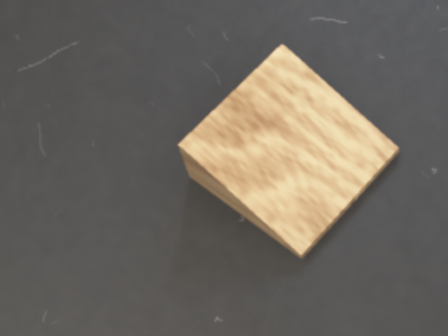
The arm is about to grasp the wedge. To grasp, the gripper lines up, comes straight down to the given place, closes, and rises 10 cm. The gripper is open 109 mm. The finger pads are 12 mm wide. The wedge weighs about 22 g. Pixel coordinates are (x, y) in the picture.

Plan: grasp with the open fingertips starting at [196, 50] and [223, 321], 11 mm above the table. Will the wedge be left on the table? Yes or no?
Yes
